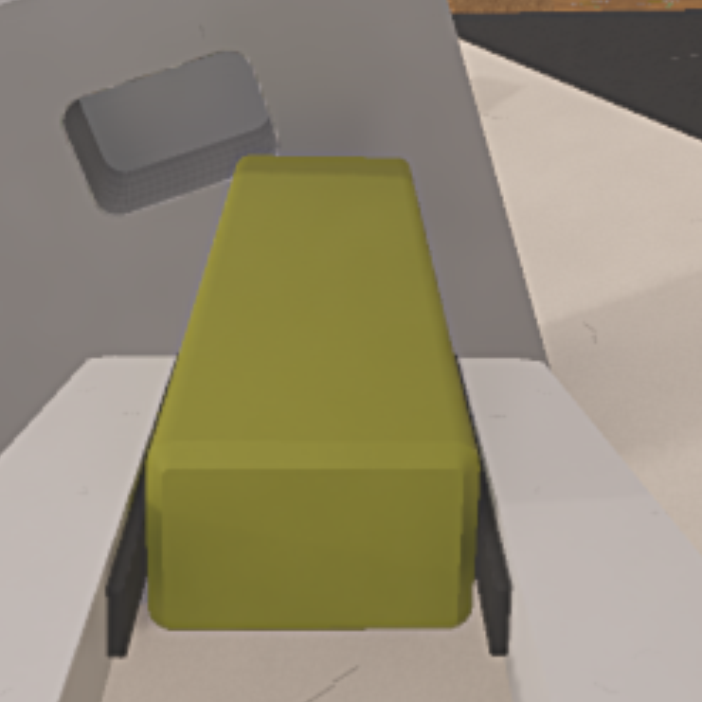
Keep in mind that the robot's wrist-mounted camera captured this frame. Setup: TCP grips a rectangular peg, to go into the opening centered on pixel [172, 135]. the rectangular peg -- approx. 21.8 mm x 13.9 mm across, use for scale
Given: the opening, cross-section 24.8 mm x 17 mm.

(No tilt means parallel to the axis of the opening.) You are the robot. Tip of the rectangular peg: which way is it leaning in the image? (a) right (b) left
a
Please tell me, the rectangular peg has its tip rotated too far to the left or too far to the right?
Too far to the right.
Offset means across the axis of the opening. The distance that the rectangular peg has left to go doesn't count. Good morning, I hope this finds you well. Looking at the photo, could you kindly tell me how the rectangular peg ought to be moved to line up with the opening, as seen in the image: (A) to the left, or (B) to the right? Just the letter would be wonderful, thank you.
A
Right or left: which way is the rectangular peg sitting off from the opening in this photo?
right
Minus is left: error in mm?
17.8 mm
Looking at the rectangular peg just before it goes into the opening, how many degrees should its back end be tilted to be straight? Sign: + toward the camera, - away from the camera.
-7°
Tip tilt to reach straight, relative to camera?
7° toward the camera.
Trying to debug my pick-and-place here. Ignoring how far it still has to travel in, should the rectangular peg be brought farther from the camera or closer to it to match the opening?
Closer
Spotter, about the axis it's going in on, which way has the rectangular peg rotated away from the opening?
Clockwise
